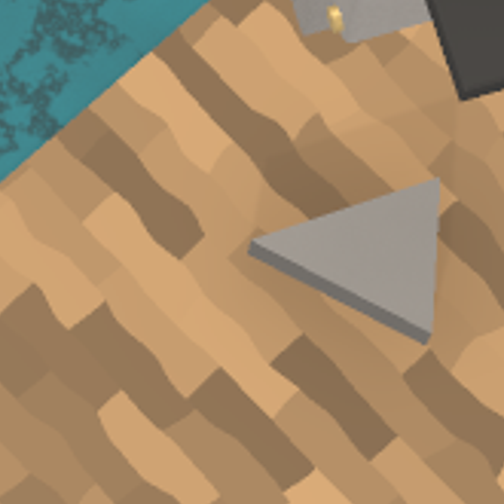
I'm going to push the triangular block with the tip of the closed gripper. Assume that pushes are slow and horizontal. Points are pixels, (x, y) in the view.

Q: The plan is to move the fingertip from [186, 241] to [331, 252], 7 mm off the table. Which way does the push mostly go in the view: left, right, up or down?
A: right

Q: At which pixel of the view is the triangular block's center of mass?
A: [371, 256]

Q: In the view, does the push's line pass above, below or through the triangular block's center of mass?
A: Through it

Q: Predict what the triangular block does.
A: It slides along with almost no turn.
